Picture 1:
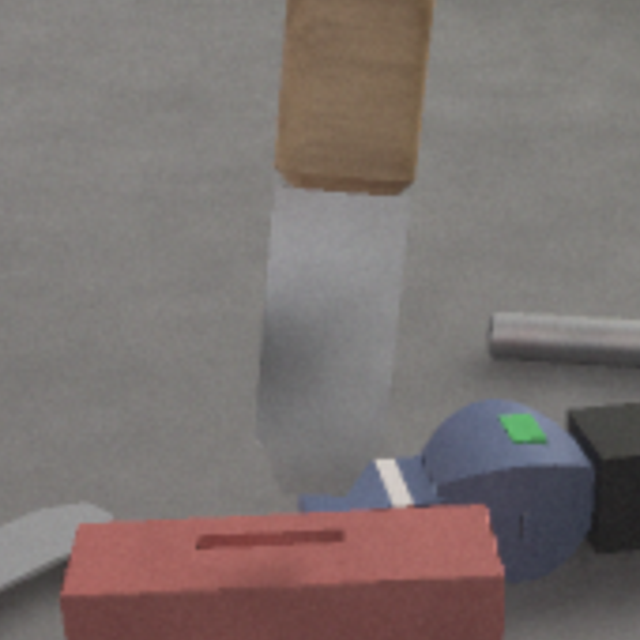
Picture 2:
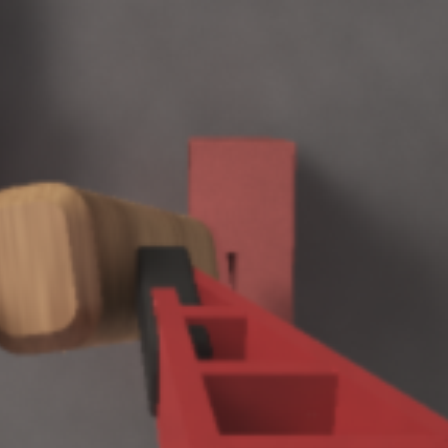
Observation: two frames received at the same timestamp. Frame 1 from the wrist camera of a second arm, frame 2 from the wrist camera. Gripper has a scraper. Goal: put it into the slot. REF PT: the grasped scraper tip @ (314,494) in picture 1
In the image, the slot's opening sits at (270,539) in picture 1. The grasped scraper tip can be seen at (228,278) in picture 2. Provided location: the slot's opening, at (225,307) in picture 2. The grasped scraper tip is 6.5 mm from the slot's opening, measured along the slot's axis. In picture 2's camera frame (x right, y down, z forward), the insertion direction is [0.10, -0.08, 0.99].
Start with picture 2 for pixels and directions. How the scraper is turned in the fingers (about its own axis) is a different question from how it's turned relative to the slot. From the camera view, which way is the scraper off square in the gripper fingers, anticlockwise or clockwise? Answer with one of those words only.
anticlockwise
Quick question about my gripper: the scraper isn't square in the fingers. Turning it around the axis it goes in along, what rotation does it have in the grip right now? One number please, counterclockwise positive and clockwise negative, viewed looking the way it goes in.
7°
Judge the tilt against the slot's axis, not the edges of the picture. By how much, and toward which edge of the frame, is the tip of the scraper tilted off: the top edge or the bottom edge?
8° toward the bottom edge
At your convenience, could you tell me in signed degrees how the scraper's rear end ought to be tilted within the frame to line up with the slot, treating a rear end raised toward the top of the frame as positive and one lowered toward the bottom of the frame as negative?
-8°
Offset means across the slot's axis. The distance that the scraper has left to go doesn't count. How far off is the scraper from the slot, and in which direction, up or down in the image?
6 mm up
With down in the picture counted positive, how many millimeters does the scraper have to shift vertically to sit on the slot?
6 mm
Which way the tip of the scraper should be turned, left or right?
It should be turned to the left.
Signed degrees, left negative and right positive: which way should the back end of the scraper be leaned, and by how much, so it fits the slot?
+13°
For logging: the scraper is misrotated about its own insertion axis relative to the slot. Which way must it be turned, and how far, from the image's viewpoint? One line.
clockwise 9 degrees
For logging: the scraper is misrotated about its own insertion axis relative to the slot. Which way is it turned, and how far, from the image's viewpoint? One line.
counterclockwise 9 degrees
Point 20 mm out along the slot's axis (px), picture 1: (262,402)
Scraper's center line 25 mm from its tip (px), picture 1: (331,304)
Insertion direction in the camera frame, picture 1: [0.03, 0.87, 0.50]
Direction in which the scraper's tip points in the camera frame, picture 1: [-0.09, 0.95, 0.29]
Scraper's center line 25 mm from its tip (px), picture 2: (198,277)
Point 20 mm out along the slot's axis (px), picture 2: (228,325)
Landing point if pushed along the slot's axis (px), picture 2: (227,274)
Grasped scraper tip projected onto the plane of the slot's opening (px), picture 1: (316,537)
